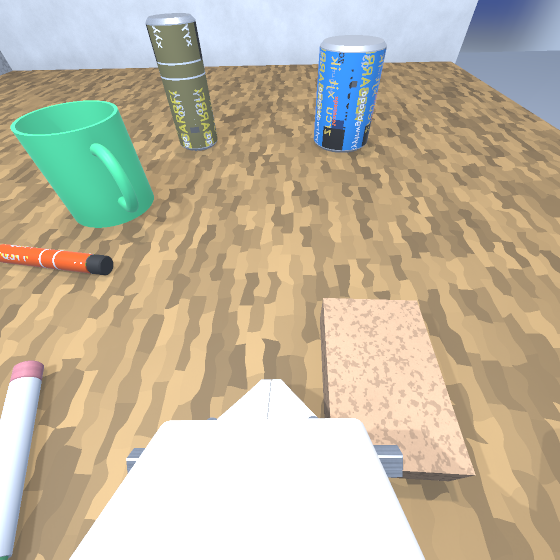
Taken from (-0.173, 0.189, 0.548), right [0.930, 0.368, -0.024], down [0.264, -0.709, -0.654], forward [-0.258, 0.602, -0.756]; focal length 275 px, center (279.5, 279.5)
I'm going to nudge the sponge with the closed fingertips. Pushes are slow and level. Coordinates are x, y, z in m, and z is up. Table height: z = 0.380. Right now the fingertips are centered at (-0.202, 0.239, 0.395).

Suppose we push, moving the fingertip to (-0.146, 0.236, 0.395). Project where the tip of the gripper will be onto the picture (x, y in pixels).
(372, 427)

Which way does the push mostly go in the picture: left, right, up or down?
right

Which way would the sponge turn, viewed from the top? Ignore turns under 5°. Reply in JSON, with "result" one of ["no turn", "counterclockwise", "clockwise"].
{"result": "counterclockwise"}

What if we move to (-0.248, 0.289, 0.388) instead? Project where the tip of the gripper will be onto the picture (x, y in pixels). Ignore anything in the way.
(240, 299)

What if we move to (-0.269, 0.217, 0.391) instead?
(151, 378)

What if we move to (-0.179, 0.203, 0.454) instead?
(286, 449)

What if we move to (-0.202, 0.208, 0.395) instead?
(246, 442)
